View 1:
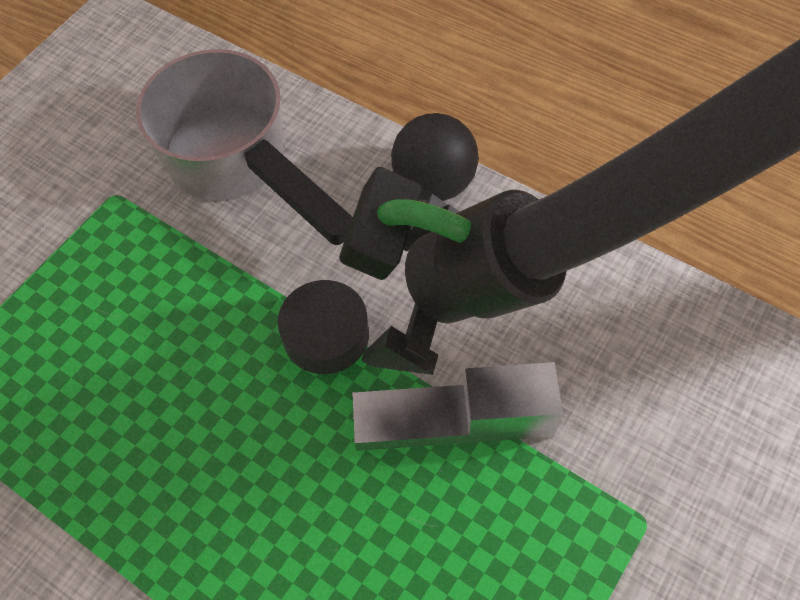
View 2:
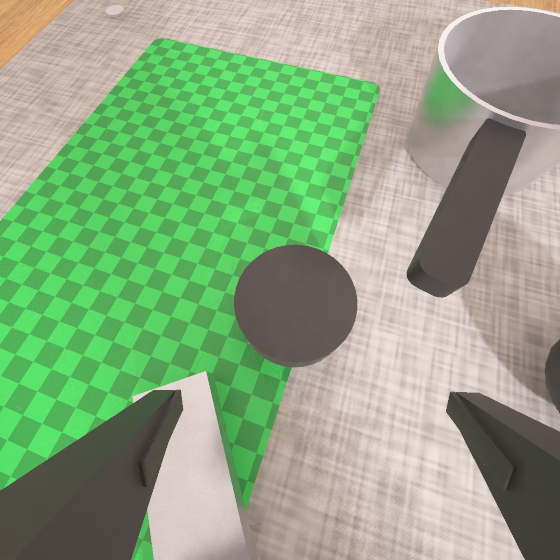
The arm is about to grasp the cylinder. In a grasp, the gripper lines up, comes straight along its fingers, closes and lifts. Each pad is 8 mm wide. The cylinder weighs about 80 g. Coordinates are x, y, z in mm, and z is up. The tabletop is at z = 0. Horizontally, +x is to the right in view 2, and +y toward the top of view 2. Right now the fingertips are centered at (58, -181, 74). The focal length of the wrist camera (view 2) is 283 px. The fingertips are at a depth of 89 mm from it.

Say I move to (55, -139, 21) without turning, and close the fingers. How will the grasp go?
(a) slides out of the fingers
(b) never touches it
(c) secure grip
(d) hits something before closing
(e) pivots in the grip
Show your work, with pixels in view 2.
Open fingertips: (219, 315) and (372, 316)
Their height above the table: 21 mm
Way in: clear.
The fingers overlap it by 9 mm from their tips.
Width at the pads: 64 mm
Once gripped, the pads press on it about 10° from head-on.
Weight: about 80 g
Center of mass: (294, 305)
The pads can hold that.
Answer: c

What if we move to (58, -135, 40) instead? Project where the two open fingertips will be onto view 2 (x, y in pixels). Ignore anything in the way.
(217, 298) and (388, 298)

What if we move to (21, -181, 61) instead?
(91, 398) and (322, 400)

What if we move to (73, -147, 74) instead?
(235, 298) and (467, 299)
